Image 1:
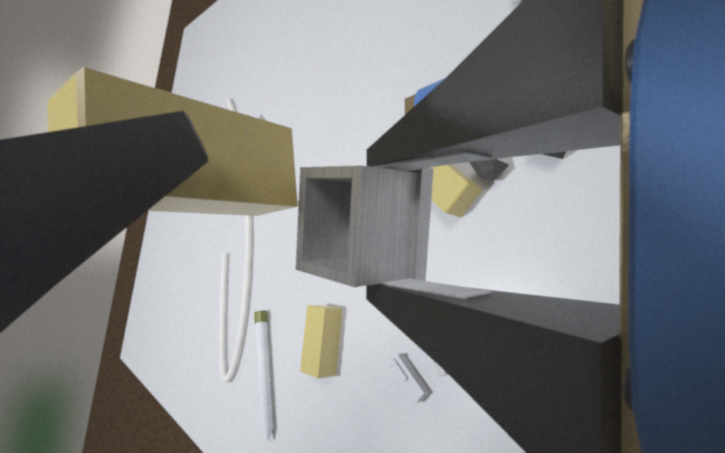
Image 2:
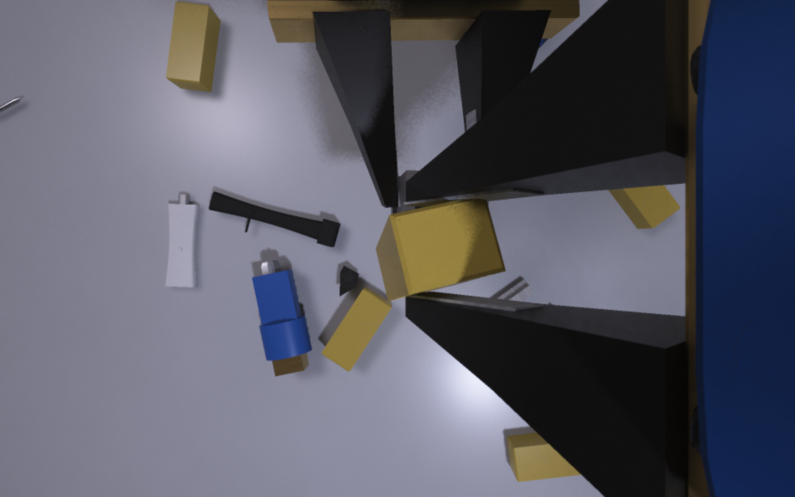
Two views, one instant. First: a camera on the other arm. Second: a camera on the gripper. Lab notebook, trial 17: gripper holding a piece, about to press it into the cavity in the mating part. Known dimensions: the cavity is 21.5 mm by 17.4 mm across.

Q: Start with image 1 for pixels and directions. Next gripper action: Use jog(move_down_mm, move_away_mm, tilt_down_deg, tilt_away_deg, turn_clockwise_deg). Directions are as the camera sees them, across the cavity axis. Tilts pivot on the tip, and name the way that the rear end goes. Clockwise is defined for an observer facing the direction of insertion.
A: jog(11.6, -18.8, 2, 9, 13)
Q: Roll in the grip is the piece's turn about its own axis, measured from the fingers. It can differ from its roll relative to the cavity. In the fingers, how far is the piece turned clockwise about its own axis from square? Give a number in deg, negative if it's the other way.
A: -12.8
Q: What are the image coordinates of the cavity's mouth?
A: (325, 222)
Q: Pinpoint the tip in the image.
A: (276, 174)
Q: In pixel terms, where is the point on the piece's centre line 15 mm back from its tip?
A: (227, 166)
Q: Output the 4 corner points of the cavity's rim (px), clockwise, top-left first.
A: (305, 177), (352, 177), (346, 273), (301, 261)
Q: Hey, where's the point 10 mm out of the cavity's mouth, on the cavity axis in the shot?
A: (290, 222)
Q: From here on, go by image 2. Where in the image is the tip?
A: (413, 267)
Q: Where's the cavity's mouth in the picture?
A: (448, 207)
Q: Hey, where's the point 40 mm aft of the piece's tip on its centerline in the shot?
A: (441, 247)
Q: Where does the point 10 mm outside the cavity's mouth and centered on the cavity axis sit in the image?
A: (457, 204)
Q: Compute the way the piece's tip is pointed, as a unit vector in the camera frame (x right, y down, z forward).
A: [-0.11, 0.15, 0.98]
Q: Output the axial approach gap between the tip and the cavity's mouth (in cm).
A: 0.23 cm
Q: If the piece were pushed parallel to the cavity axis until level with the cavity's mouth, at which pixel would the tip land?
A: (412, 267)
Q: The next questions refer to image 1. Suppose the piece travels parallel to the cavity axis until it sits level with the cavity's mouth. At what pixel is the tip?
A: (283, 174)
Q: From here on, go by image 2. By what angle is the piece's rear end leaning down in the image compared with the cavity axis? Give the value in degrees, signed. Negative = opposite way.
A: -8.5
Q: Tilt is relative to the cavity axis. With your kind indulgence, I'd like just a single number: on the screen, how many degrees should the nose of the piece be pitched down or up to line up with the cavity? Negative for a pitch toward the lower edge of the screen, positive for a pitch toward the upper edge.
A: +8.5°
